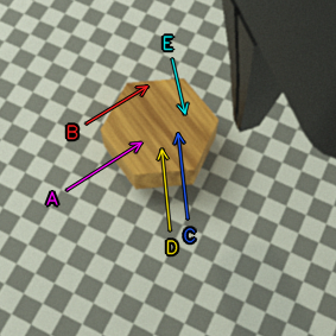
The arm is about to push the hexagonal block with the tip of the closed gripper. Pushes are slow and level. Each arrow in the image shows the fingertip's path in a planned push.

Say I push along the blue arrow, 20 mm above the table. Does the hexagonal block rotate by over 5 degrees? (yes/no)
yes
